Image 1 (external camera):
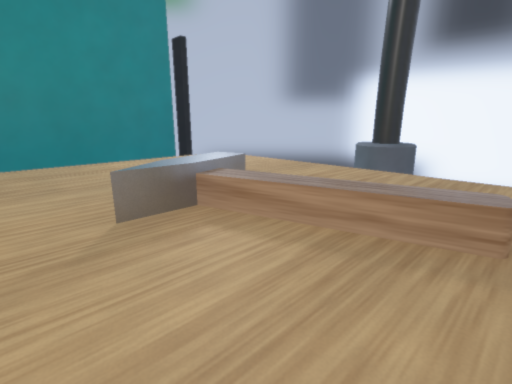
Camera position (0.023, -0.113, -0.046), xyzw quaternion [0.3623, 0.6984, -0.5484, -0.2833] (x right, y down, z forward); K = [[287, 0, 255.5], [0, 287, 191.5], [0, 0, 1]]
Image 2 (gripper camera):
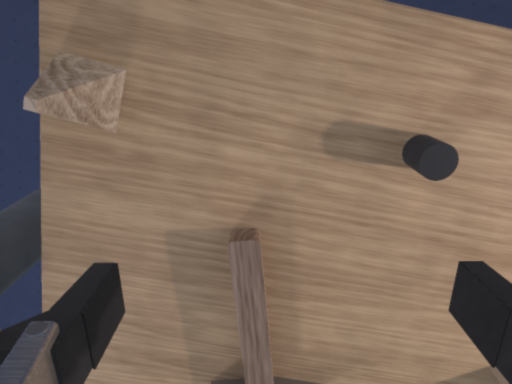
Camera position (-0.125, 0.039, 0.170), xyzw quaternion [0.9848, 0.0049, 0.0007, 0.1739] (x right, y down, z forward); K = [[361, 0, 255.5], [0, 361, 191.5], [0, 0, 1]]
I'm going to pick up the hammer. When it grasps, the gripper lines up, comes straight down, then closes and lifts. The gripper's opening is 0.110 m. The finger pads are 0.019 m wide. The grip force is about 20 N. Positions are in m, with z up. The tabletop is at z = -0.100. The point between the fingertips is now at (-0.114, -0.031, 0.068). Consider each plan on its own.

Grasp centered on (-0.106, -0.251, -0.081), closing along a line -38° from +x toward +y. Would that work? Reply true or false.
false

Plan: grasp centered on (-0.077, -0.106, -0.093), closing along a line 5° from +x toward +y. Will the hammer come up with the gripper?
No
